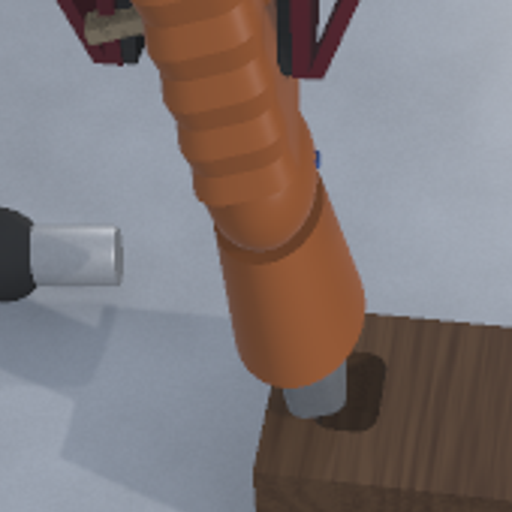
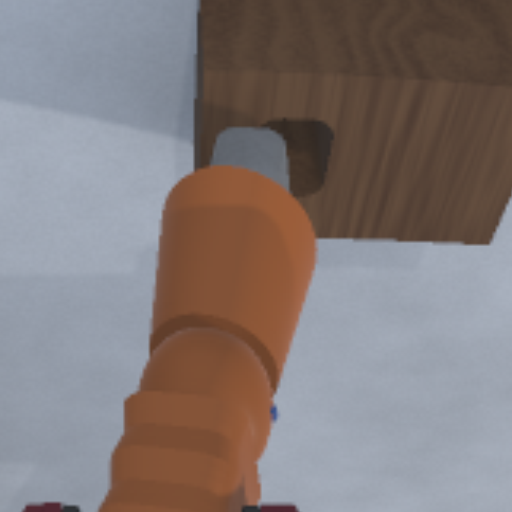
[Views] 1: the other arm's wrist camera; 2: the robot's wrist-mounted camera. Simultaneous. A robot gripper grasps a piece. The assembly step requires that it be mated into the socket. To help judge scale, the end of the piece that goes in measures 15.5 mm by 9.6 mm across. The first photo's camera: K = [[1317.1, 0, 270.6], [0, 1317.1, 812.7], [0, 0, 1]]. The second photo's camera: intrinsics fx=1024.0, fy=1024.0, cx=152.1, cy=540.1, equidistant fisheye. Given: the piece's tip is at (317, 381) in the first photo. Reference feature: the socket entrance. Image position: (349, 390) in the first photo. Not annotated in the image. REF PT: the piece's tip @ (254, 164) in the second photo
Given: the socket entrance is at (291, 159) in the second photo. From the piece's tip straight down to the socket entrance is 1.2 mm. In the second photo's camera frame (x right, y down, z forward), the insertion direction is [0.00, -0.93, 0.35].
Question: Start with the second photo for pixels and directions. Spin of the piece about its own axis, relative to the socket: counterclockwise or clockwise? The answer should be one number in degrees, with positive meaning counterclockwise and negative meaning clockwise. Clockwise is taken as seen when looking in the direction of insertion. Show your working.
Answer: Across its leading end, its midline runs from (223, 163) to (287, 166)
Matched to the socket, that would run from (222, 159) to (287, 170)
So it's rolled about 9° counterclockwise
So: +9
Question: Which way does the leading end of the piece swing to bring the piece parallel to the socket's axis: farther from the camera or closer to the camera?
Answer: Closer
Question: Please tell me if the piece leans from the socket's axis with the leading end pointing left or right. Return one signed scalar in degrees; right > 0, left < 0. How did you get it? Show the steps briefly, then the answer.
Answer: Leading end at (254, 164)
50 mm back along its center line: (190, 483)
If it were straight, that would be at (276, 492)
The difference has a component of 84.9 px left
At about 8.62 px/mm, that's 84.9 / 8.62 = 9.8 mm
Its rear end leans asin(9.8 / 50) = 11° that way, so its leading end points right
So: +11
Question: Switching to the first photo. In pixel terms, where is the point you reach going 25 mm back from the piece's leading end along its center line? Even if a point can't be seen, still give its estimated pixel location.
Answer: (283, 258)
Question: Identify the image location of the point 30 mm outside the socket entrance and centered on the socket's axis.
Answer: (352, 242)
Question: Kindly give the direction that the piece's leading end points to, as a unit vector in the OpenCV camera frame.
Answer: [0.23, 0.44, 0.87]
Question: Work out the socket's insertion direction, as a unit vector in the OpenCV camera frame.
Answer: [0.04, 0.41, 0.91]
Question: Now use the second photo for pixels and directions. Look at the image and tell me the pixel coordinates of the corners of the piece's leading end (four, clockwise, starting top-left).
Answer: (216, 126), (283, 129), (290, 200), (228, 197)
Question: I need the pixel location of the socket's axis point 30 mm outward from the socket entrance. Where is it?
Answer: (308, 337)
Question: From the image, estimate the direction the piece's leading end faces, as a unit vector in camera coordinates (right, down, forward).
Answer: [0.20, -0.91, 0.35]
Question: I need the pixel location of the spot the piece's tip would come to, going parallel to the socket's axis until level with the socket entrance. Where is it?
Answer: (254, 158)
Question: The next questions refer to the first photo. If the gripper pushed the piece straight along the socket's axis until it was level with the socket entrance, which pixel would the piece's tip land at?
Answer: (317, 387)
